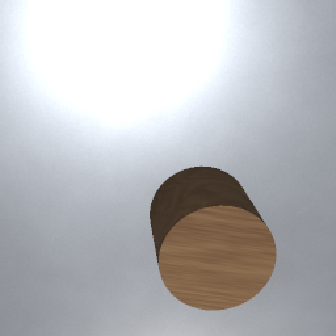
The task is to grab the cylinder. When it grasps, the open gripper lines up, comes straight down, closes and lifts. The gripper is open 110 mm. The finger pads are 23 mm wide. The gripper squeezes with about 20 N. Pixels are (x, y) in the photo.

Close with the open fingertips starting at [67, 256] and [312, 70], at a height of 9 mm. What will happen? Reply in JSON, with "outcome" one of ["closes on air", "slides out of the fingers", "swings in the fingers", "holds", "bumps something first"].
{"outcome": "slides out of the fingers"}
